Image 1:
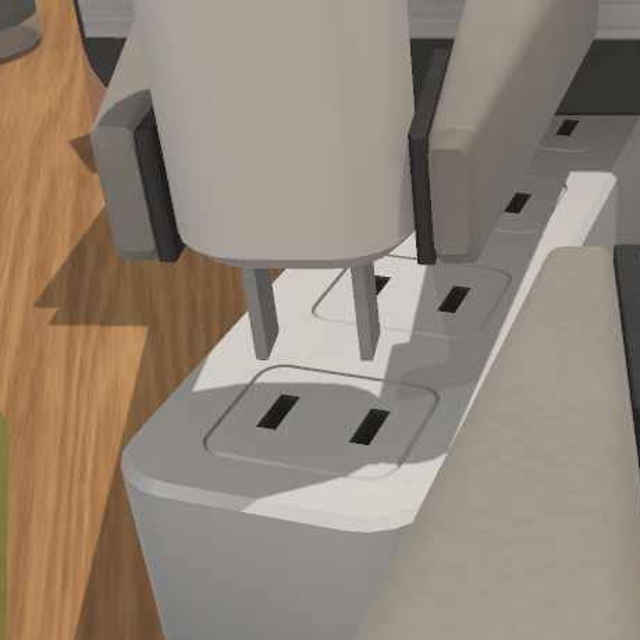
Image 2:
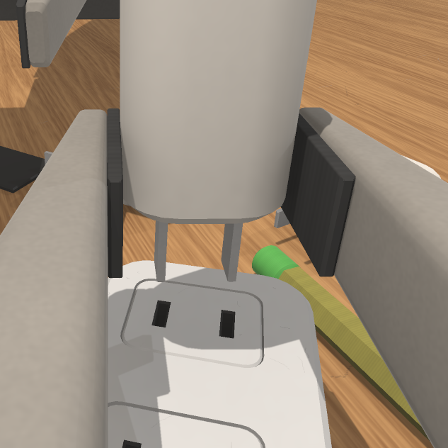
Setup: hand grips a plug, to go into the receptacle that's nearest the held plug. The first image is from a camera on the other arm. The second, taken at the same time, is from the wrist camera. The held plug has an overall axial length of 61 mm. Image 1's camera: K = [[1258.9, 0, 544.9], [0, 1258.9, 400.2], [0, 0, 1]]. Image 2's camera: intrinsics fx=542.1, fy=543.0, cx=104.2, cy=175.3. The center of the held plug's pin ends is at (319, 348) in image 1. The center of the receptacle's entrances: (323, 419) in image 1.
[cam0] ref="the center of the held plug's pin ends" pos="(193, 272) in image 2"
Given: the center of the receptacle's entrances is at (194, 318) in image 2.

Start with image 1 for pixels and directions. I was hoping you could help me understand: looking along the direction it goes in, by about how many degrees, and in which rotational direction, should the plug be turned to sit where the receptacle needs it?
14° clockwise
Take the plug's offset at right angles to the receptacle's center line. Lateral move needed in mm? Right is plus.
-1 mm
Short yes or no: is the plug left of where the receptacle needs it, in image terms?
No
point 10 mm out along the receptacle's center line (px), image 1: (314, 353)
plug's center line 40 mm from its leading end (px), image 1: (276, 26)
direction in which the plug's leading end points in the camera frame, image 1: [0.01, 0.82, 0.58]
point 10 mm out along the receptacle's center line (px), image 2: (197, 276)
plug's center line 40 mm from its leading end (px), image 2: (210, 58)
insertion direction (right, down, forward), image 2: [0.01, 0.89, 0.46]
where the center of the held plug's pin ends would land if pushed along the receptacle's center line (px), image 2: (190, 317)
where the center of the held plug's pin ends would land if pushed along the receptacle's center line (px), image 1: (329, 420)
